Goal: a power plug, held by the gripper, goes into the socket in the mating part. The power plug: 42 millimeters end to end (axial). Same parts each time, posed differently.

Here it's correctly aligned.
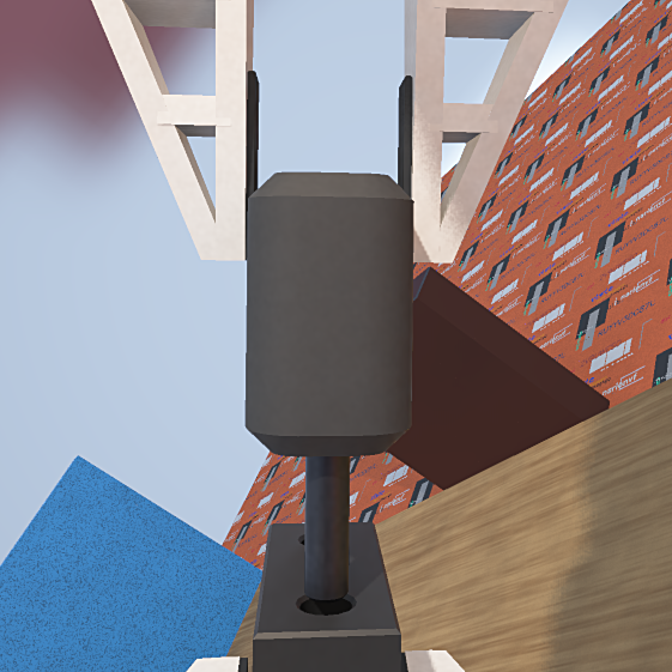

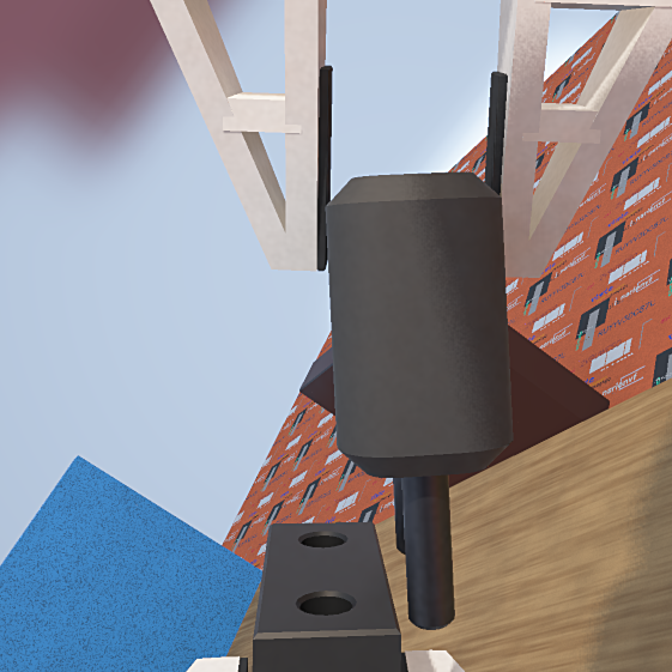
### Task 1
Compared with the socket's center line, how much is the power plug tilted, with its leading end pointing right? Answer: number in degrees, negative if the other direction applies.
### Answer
3
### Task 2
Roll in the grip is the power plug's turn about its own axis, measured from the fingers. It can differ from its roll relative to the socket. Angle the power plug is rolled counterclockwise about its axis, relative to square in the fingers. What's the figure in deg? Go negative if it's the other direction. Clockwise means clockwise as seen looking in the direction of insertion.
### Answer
2
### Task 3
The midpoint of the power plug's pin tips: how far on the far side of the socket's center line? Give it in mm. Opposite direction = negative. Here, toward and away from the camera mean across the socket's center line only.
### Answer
-5
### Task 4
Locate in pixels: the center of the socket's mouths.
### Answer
[324, 567]
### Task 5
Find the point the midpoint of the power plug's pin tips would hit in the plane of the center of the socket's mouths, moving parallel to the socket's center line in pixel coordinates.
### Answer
[422, 585]

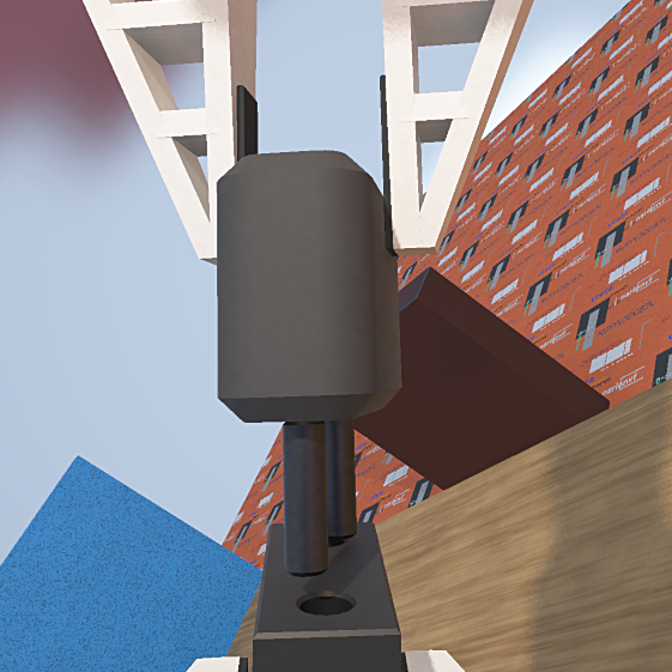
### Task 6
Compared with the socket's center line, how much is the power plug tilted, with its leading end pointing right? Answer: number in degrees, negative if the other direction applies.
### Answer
2
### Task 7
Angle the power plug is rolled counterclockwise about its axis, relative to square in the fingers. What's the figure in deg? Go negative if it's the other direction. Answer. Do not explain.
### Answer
0
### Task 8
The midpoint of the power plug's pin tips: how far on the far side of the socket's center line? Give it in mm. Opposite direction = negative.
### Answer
0
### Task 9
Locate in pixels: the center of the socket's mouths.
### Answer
[324, 567]
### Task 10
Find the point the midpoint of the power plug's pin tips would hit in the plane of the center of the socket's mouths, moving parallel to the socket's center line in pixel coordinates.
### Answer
[324, 568]

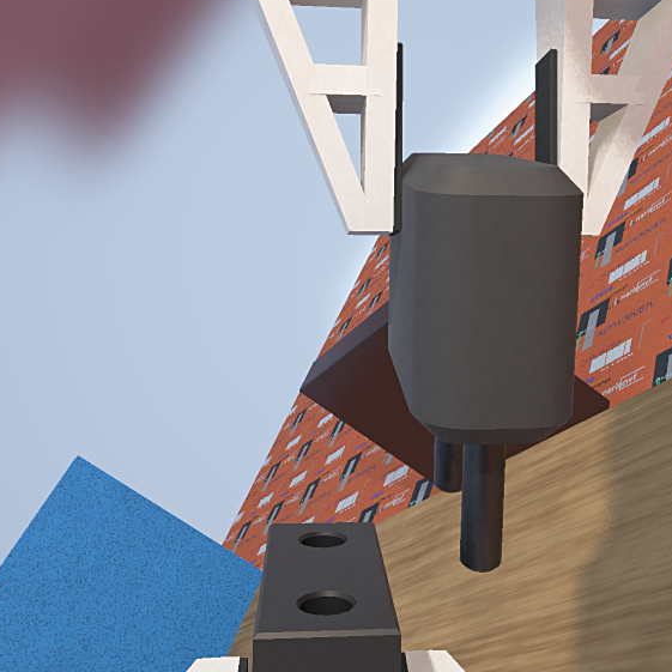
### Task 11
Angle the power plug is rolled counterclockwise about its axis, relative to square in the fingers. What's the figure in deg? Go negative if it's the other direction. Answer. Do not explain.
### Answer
0
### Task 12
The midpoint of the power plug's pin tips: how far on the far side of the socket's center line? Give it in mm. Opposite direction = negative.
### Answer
4
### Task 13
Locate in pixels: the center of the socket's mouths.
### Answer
[324, 567]
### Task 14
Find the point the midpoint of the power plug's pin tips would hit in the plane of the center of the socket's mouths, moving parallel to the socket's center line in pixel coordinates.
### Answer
[463, 555]

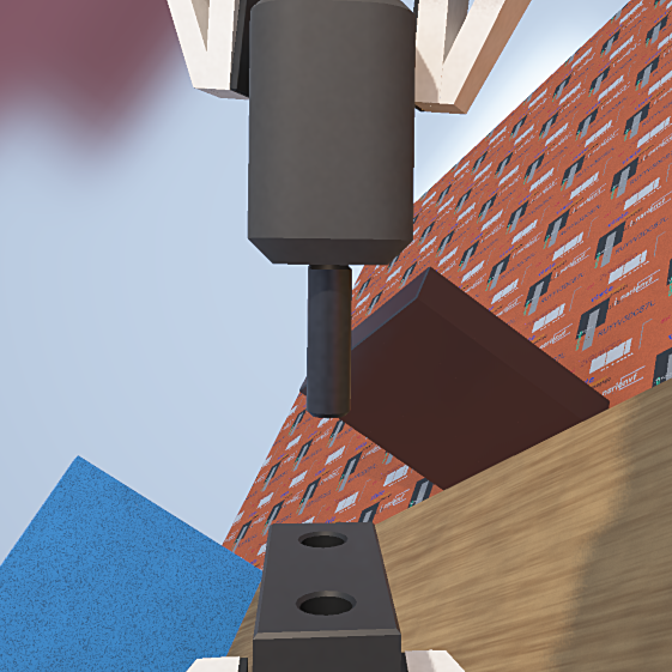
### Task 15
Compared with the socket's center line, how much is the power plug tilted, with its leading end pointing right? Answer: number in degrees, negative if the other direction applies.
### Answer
0
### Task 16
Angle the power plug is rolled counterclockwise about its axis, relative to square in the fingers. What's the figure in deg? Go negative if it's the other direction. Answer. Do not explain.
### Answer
23
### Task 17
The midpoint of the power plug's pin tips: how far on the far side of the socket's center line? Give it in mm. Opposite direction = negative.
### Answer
0
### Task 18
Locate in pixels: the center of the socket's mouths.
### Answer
[324, 567]
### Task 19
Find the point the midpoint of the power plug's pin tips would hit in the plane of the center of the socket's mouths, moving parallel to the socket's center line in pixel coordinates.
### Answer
[324, 567]
